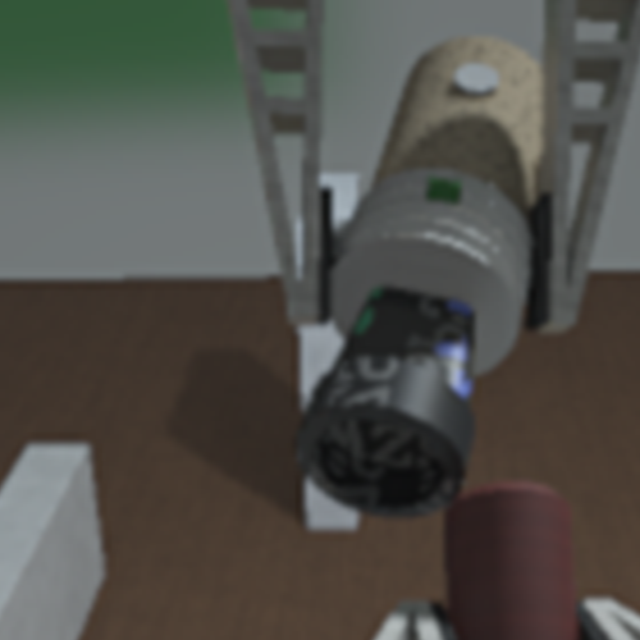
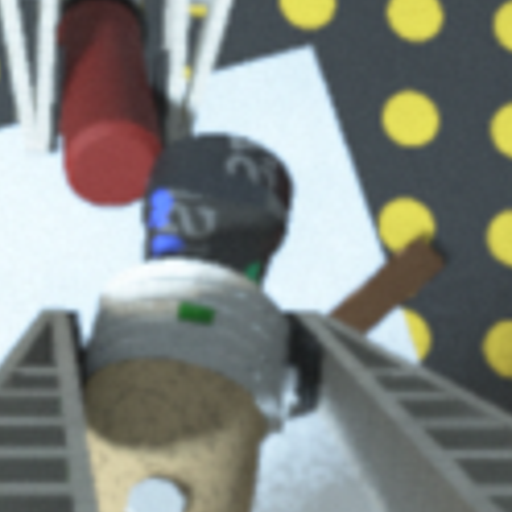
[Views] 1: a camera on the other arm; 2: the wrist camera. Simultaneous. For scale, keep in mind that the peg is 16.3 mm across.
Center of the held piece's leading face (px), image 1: (378, 465)
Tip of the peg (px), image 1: (505, 501)
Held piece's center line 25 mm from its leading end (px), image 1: (416, 330)
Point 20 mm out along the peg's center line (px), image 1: (499, 362)
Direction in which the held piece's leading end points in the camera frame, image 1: [-0.23, 0.81, -0.54]
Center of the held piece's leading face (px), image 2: (221, 184)
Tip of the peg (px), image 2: (114, 171)
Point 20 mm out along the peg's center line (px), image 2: (123, 242)
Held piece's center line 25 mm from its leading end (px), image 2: (195, 307)
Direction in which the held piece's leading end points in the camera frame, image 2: [0.25, -0.78, 0.57]
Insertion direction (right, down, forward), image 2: [0.01, -0.62, 0.78]
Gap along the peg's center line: 4 mm
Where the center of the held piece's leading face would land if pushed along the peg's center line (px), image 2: (217, 170)
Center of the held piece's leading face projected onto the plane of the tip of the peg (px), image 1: (379, 497)
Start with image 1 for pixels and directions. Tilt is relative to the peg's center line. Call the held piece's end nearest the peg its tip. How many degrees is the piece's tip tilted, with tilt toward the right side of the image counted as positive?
-12°
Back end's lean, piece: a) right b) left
a
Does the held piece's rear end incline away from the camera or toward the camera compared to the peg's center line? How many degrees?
17° away
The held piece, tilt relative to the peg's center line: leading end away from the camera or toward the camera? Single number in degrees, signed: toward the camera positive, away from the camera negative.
+17
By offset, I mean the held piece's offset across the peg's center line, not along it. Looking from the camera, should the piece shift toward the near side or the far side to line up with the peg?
Far side
